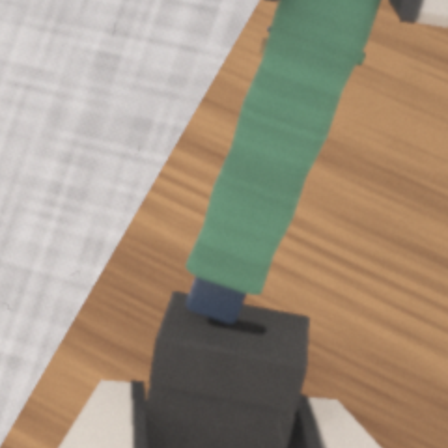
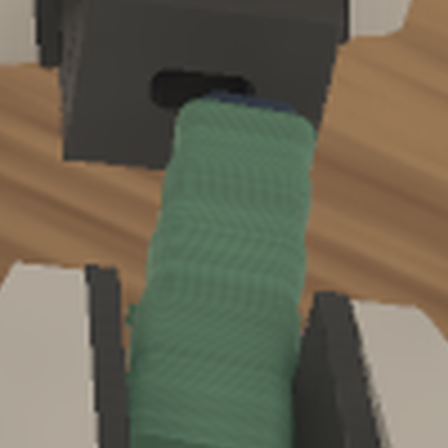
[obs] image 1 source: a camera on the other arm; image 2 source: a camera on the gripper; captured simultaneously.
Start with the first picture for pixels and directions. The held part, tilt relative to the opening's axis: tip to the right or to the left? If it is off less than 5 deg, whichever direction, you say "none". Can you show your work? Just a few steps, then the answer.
Tip at [210, 312]
30 mm back along its center line: [315, 40]
If it were straight, that would be at [263, 23]
The difference has a component of 53.6 px to the right
At about 11.0 px/mm, that's 53.6 / 11.0 = 4.9 mm
Its back end leans asin(4.9 / 30) = 9° that way, so its tip points to the left
Answer: left
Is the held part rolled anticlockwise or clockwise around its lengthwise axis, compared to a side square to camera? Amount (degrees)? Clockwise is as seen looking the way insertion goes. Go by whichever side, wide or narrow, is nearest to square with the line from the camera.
4 deg anticlockwise
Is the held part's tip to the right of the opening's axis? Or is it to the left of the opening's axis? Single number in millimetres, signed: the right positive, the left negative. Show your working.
Tip at [210, 312], opening at [236, 325]
Gap along the axis ≈ 0.6 mm
Pushed straight in, it lands at [209, 317]
Its miss has a component of 27.9 px to the left
Scale that way ≈ 9.08 px/mm
Offset = 27.9 / 9.08 = 3.1 mm
Answer: -3.1
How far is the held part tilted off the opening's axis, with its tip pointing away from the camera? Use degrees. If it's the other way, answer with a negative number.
4
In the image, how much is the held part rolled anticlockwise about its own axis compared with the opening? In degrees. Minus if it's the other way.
1
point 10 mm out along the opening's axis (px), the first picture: [253, 240]
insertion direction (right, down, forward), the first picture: [-0.12, 0.83, 0.54]
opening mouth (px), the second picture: [201, 92]
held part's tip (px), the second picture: [248, 110]
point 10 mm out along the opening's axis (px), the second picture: [214, 169]
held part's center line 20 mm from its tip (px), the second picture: [228, 247]
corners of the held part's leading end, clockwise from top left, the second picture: [205, 88], [297, 103], [291, 132], [200, 117]
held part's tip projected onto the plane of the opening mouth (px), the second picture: [247, 105]
